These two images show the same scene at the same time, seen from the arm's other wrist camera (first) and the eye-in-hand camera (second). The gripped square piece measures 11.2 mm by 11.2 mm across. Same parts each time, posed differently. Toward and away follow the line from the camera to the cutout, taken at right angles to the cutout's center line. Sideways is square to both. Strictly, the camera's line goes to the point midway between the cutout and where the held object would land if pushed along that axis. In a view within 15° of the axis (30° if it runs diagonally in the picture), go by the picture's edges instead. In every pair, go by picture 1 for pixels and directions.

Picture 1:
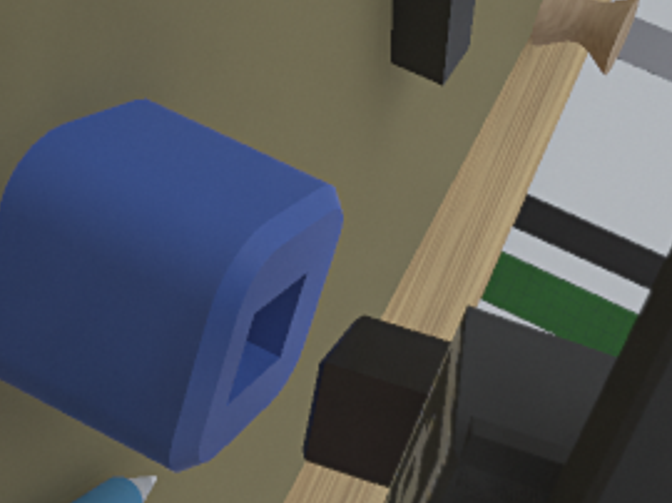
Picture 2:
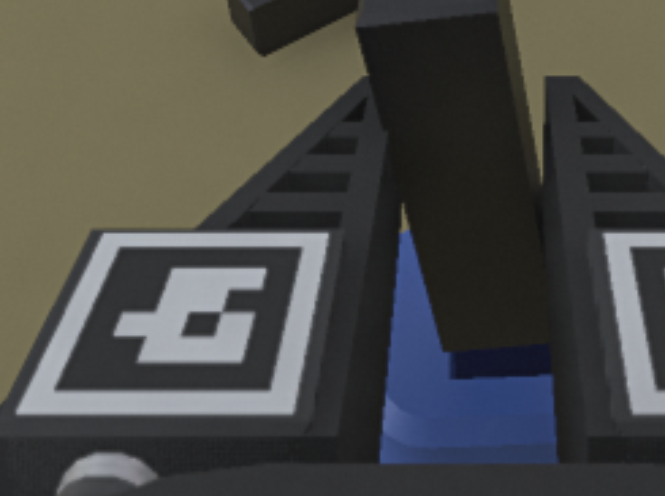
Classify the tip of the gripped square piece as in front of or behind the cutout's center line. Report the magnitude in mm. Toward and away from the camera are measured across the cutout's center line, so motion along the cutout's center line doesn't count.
in front, 2.3 mm
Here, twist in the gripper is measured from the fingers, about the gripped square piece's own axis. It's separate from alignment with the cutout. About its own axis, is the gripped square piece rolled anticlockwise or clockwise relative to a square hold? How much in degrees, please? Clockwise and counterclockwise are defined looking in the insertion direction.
0°
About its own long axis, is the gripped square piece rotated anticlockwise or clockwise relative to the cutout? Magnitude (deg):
clockwise, 2°

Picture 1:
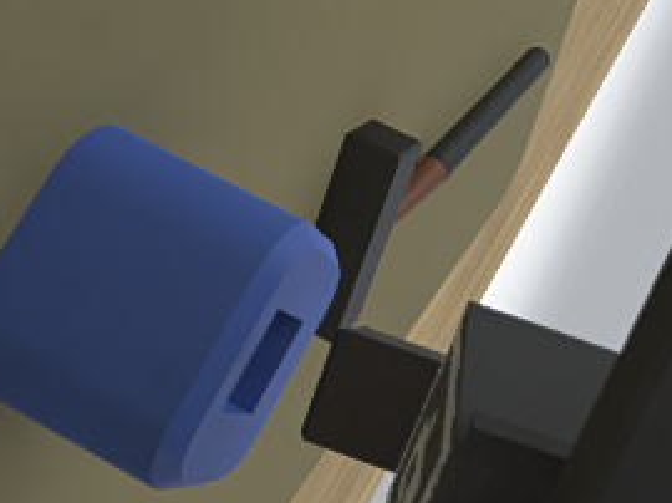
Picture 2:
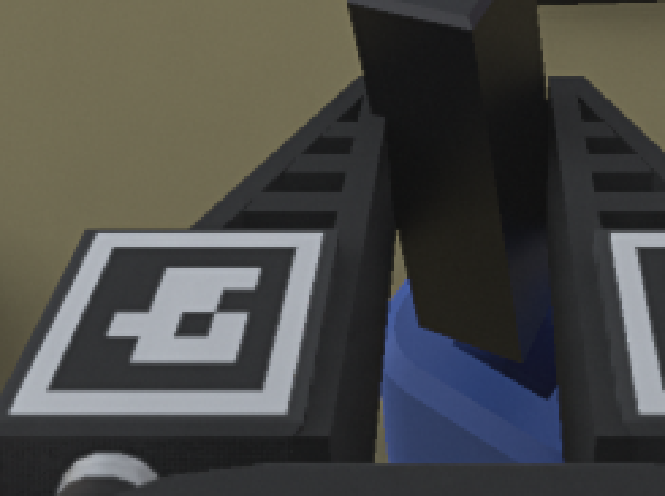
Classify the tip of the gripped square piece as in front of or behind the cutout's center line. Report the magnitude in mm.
in front, 3.5 mm
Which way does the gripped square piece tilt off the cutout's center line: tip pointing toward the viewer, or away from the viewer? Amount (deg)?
0°
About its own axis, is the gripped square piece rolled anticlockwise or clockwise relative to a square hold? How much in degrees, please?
clockwise, 25°
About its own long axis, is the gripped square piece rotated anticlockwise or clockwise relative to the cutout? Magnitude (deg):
anticlockwise, 7°

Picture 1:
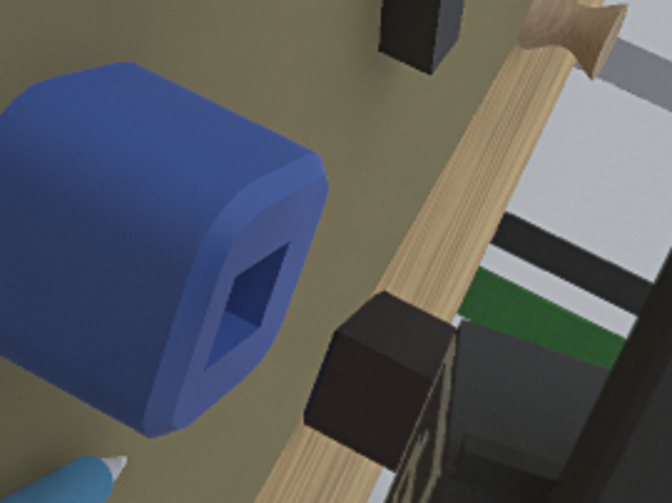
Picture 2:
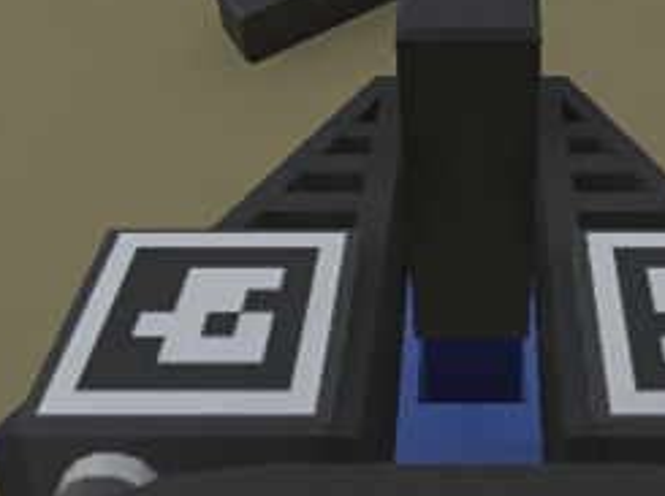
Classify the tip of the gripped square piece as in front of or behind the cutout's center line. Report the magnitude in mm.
0.0 mm
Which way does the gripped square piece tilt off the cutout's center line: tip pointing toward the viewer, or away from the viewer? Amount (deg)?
0°
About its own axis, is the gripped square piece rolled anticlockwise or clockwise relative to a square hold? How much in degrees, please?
0°
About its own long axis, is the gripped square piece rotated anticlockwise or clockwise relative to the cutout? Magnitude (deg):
0°

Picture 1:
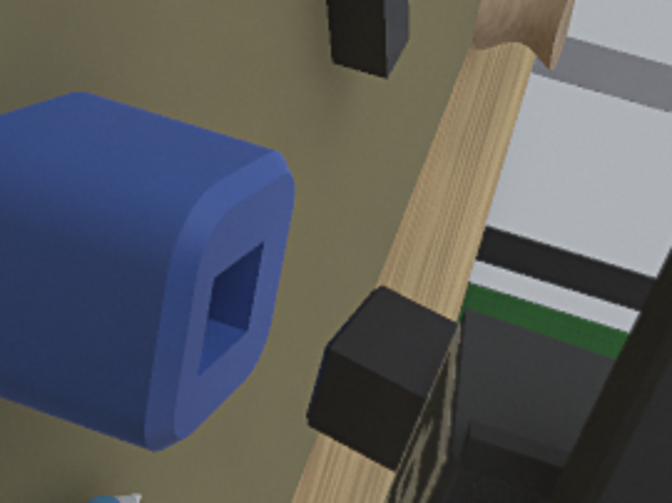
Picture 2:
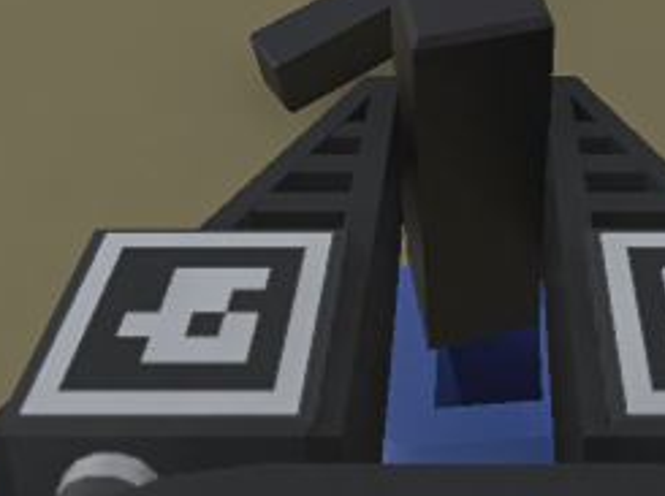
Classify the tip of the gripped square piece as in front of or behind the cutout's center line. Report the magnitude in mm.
in front, 1.2 mm
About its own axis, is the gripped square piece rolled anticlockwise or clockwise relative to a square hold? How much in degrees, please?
anticlockwise, 14°
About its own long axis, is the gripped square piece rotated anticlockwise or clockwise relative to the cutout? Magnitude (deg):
anticlockwise, 14°

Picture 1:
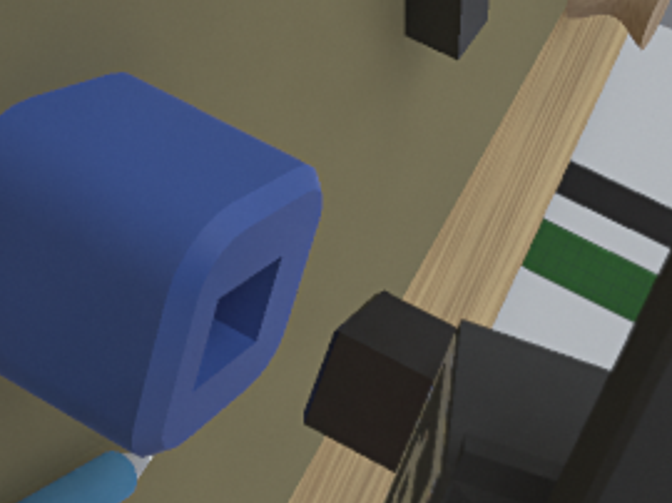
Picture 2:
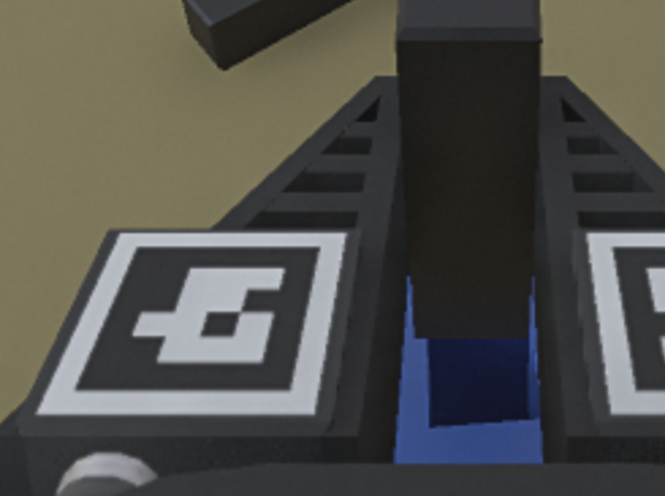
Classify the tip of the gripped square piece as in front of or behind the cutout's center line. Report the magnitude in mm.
behind, 1.8 mm
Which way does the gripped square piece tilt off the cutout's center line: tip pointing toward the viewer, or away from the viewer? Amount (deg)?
toward, 3°
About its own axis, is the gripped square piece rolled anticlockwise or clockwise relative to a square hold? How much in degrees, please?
0°
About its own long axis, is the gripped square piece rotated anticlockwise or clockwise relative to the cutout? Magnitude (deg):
clockwise, 4°
